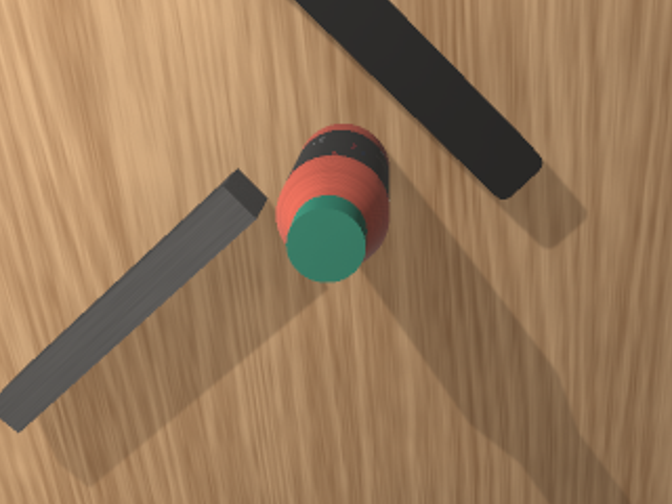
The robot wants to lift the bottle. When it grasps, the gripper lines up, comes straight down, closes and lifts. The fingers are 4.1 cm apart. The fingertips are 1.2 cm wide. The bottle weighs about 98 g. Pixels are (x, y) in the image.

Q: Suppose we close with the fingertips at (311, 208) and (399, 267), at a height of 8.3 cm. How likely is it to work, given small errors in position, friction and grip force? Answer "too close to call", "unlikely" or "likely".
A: unlikely
